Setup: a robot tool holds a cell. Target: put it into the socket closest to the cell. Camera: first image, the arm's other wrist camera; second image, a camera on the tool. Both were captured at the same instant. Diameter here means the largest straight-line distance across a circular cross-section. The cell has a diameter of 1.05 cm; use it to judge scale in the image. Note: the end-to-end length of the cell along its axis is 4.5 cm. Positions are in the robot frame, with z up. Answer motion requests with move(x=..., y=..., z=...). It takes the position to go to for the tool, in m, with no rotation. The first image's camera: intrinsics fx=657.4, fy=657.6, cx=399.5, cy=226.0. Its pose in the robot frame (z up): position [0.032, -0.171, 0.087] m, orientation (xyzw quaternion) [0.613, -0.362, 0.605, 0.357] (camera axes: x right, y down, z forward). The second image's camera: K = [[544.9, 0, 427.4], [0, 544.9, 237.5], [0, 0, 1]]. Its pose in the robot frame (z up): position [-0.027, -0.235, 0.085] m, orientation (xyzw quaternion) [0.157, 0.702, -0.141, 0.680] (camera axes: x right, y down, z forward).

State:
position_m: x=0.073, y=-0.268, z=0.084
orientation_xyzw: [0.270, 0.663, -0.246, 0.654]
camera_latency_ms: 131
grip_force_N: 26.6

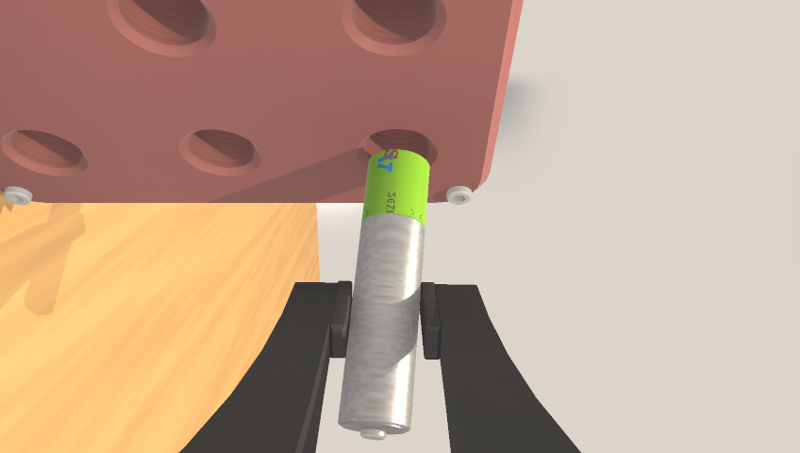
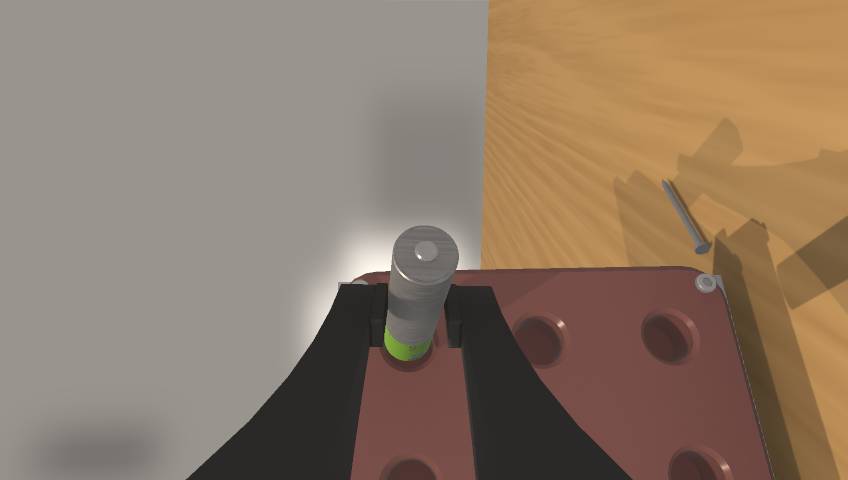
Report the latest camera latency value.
131 ms
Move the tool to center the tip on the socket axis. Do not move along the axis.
move(x=0.073, y=-0.268, z=0.084)
